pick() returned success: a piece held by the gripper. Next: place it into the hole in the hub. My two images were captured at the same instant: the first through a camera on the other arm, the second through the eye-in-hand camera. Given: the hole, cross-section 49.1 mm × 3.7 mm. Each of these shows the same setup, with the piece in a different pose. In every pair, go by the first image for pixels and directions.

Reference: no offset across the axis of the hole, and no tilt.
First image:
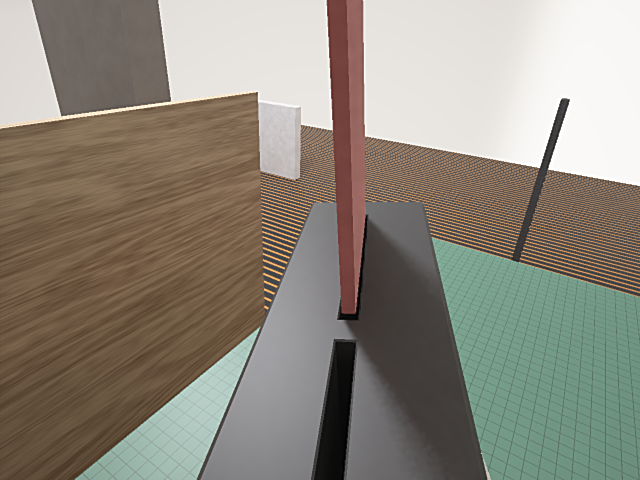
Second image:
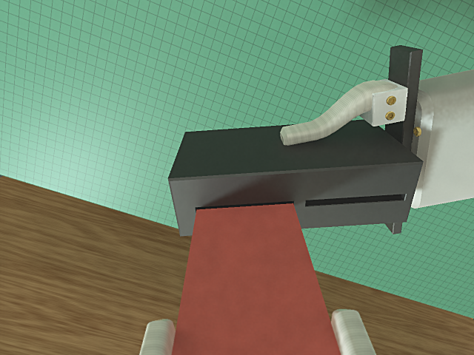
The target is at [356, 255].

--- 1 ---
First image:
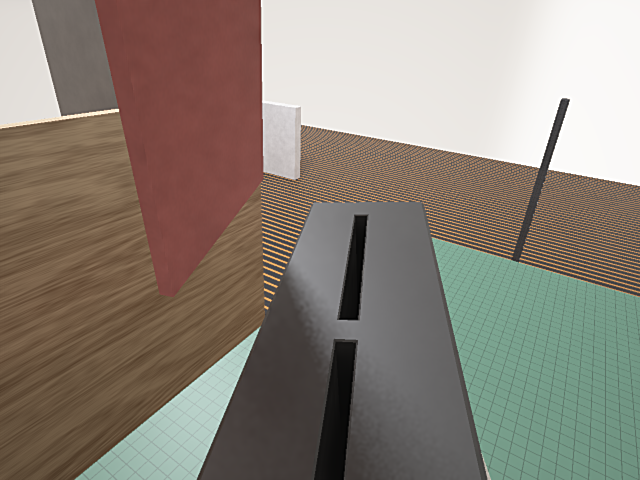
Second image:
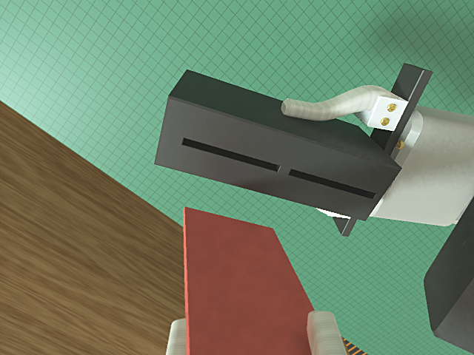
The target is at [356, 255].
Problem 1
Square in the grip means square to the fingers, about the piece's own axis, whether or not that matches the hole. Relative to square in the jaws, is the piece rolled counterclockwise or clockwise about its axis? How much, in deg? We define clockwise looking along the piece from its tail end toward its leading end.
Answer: clockwise, 26°
